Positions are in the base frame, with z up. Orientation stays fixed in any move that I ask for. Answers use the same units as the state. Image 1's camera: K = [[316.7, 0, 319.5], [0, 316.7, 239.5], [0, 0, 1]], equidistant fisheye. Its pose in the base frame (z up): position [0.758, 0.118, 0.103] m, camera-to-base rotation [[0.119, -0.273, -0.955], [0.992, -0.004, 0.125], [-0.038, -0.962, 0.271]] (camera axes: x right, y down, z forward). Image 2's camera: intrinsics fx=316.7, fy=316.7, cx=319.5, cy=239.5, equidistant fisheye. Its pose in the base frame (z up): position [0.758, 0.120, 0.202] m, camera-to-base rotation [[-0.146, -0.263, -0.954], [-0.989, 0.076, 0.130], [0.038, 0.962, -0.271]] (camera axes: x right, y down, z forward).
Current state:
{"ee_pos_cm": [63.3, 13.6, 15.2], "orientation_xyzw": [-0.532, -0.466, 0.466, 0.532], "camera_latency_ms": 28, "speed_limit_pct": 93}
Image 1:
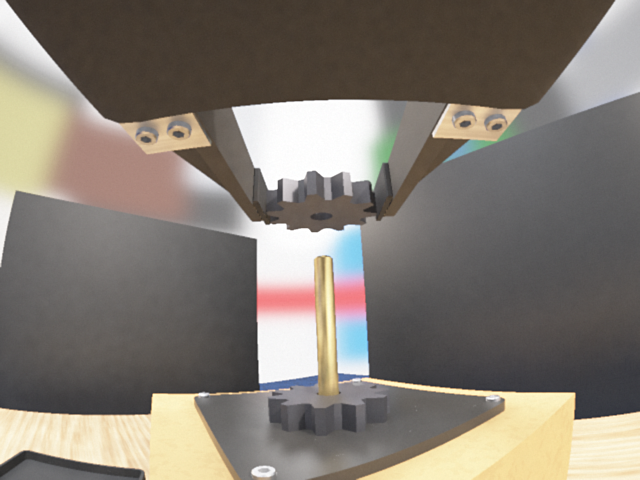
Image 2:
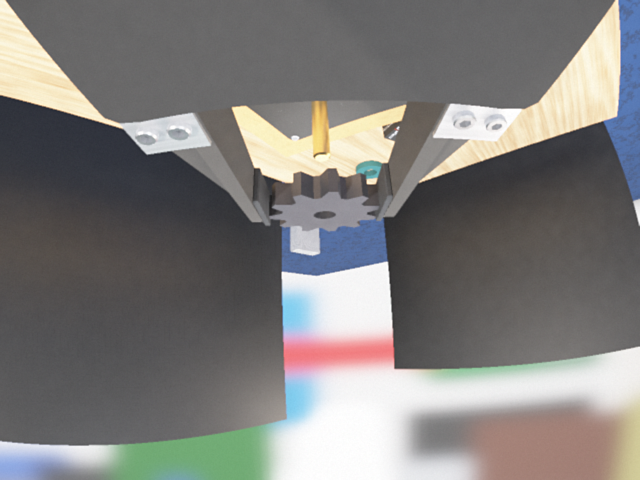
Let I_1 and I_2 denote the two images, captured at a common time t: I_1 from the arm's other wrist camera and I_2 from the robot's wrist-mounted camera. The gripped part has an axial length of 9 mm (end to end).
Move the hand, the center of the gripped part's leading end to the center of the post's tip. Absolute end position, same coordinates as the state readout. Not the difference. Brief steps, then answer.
Now at [63.3, 13.6, 15.2]
Move by [0.1, 0.0, -1.7]
x: 63.3 + 0.1 = 63.4
y: 13.6 + 0.0 = 13.6
z: 15.2 - 1.7 = 13.5
Answer: [63.4, 13.6, 13.5]

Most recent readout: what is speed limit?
93%

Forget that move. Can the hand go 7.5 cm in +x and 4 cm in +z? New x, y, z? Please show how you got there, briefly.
Now at [63.3, 13.6, 15.2]
Move by [7.5, 0.0, 4.0]
x: 63.3 + 7.5 = 70.8
y: 13.6 + 0.0 = 13.6
z: 15.2 + 4.0 = 19.2
Answer: [70.8, 13.6, 19.2]
